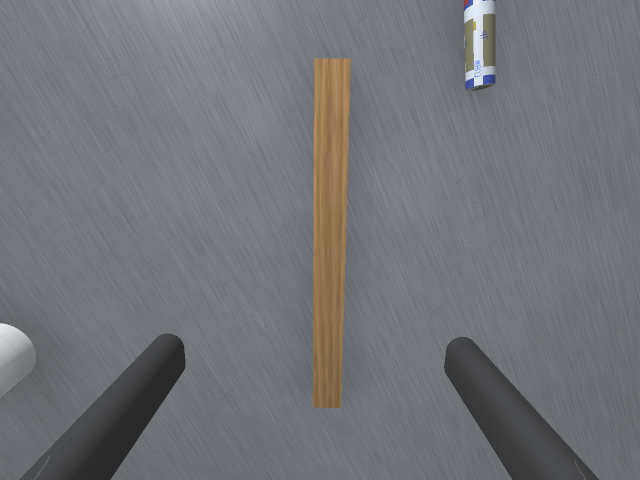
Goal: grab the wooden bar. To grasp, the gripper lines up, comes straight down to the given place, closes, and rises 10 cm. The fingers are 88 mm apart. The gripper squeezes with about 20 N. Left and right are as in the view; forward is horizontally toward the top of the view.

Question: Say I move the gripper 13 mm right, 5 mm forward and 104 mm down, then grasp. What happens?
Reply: It's held firmly, and lifts cleanly.

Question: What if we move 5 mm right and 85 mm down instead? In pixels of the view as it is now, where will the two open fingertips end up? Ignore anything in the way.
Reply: (251, 273) and (396, 275)

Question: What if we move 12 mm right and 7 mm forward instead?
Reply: (218, 336) and (481, 339)

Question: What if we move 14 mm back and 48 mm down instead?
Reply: (228, 323) and (404, 325)
